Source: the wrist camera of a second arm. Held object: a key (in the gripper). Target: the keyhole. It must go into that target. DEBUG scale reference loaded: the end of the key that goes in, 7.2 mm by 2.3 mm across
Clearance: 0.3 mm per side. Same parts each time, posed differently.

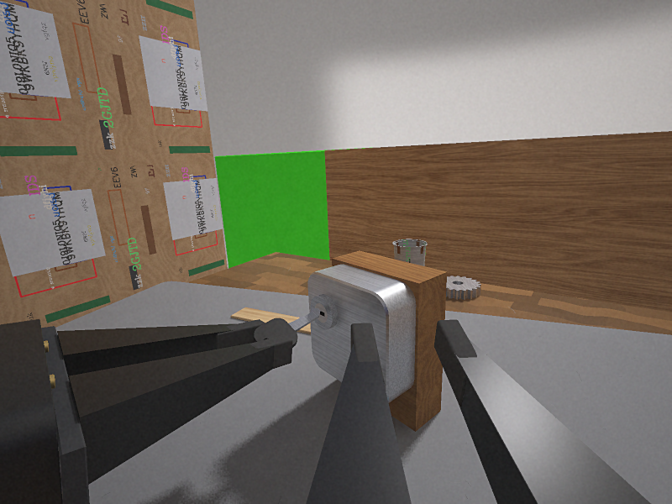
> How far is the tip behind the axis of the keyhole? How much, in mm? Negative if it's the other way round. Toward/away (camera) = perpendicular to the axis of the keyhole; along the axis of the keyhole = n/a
-4
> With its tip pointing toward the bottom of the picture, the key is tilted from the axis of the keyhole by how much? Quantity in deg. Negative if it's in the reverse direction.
-9
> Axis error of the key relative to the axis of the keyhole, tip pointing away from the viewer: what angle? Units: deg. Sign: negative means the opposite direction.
-4
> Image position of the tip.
(319, 310)
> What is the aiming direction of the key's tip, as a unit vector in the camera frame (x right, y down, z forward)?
[0.73, -0.37, 0.57]

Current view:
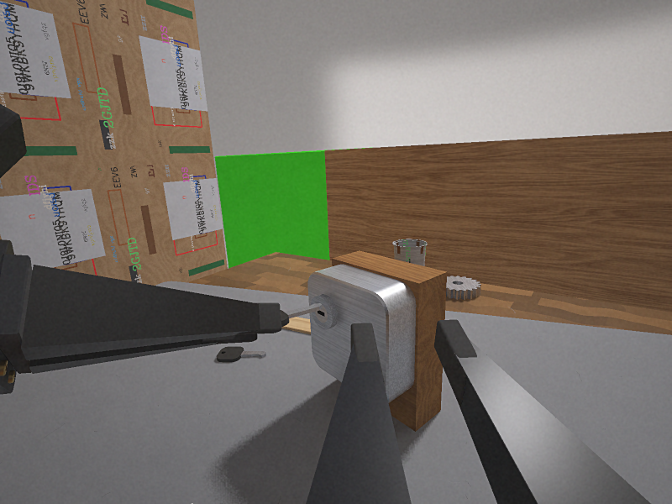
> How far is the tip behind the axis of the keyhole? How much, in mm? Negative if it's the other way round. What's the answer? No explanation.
-20
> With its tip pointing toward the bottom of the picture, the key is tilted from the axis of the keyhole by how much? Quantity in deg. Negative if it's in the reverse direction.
5
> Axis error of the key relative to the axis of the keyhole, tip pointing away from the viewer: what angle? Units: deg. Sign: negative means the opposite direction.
-11
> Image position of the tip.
(321, 305)
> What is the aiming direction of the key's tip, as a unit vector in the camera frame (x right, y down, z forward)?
[0.87, -0.18, 0.45]

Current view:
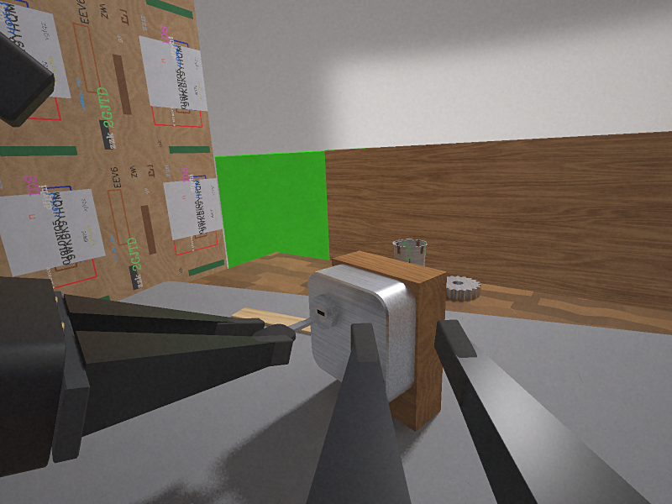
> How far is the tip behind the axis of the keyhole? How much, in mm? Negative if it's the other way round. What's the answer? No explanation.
0
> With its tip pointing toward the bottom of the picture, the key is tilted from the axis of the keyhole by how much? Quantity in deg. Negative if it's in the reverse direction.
-3
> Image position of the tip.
(318, 316)
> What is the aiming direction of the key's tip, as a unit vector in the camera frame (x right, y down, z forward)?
[0.75, -0.25, 0.61]
